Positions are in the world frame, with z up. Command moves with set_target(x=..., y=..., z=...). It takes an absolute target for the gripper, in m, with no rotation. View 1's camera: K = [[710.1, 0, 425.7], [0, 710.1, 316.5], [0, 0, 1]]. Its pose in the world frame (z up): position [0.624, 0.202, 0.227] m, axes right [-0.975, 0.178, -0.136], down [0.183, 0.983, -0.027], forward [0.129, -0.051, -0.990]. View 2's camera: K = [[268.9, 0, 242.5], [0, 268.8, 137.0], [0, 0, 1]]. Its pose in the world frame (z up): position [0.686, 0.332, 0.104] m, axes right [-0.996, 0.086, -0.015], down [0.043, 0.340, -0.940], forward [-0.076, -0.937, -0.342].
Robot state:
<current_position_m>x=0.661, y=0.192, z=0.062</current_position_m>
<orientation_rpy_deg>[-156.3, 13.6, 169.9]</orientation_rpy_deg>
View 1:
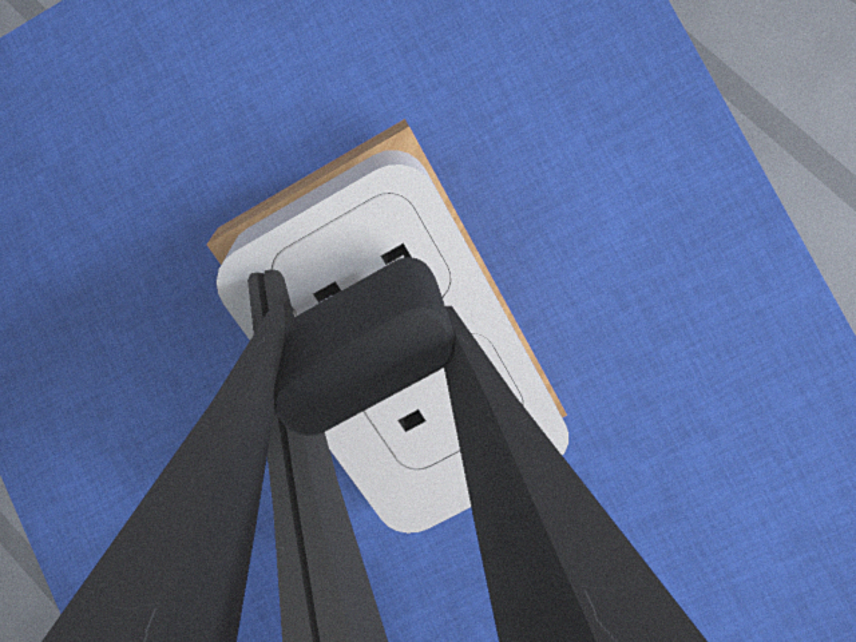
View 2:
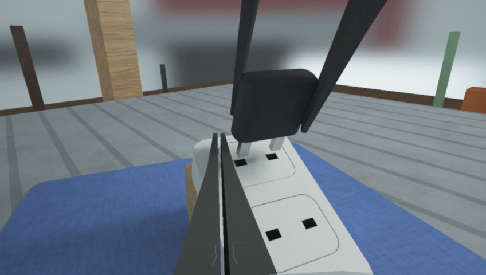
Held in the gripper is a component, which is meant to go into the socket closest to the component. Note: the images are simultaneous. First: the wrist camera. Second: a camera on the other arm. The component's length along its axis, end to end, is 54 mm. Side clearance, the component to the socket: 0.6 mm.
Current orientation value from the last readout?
[-156.3, 13.6, 169.9]
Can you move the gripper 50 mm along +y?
set_target(x=0.661, y=0.242, z=0.062)
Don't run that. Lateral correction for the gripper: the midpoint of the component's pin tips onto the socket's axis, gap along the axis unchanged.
set_target(x=0.661, y=0.192, z=0.062)
